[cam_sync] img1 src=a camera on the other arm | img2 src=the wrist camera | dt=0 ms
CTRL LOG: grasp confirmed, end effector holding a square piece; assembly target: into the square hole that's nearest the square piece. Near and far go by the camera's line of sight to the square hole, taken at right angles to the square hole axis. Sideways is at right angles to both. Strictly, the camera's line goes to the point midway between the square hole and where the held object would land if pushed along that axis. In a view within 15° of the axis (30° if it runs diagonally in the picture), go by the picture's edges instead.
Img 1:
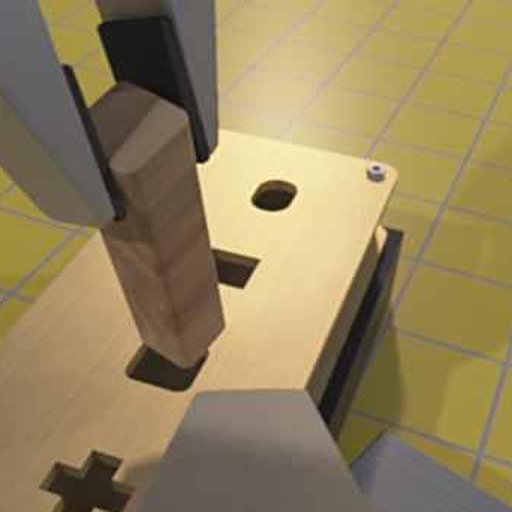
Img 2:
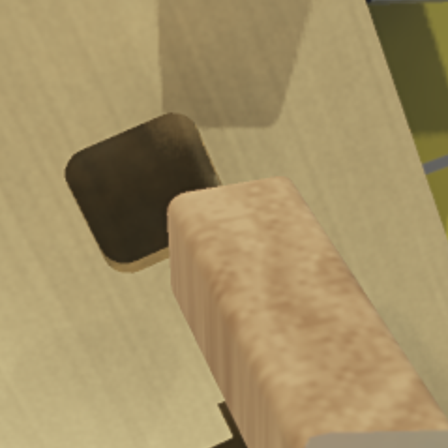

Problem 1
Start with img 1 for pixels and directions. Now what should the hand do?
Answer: Swing the square piece's rear end 7° to the right and 16° further from the camera, pivoting on its tip. Twist it 17° anticlockwise, as seen from its rear end. Shift the square piece 3.2 mm to the left and 4.4 mm further from the camera. Then push it straight in.
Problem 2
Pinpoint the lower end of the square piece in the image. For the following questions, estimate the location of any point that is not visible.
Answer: (183, 332)
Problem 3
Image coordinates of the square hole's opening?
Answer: (167, 362)
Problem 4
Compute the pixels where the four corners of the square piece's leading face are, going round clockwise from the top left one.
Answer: (179, 296), (226, 325), (187, 369), (141, 338)
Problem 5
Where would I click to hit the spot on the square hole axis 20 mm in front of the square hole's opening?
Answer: (161, 279)
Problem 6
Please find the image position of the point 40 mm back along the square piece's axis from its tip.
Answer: (139, 174)
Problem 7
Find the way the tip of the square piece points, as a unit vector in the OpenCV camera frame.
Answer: [0.06, 0.47, 0.88]
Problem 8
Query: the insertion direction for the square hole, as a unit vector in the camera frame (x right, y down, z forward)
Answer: [-0.03, 0.71, 0.71]
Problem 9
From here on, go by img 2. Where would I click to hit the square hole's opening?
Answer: (150, 194)
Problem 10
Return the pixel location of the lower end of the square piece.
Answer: (231, 235)
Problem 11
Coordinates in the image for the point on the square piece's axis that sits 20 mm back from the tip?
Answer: (311, 377)
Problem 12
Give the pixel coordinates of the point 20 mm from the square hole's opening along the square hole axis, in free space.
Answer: (186, 266)
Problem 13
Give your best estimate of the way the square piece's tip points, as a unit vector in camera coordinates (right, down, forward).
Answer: [-0.41, -0.62, 0.67]
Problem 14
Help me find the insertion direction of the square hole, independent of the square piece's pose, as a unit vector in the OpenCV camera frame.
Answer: [-0.32, -0.40, 0.86]
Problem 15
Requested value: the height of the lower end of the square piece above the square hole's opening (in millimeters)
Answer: 11.5 mm
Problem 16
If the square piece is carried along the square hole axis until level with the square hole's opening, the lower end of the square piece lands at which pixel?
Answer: (207, 197)
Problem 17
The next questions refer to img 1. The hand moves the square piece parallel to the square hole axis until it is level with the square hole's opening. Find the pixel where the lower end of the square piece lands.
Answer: (185, 377)
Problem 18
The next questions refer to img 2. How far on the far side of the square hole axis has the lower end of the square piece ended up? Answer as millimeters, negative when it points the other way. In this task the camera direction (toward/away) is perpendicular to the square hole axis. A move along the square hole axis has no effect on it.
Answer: 2.9
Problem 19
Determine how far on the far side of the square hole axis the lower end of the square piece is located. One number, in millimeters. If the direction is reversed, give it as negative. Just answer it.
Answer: 2.9
